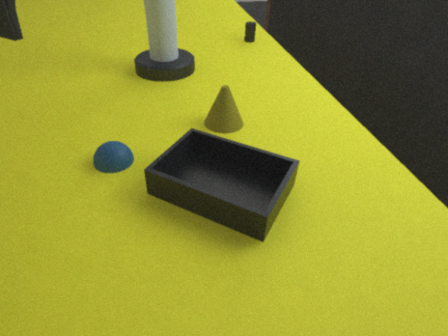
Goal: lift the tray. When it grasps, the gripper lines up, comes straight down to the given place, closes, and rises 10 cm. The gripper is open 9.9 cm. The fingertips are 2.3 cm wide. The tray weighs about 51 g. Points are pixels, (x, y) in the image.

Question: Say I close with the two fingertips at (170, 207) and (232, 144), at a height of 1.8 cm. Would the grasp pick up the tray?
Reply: Yes
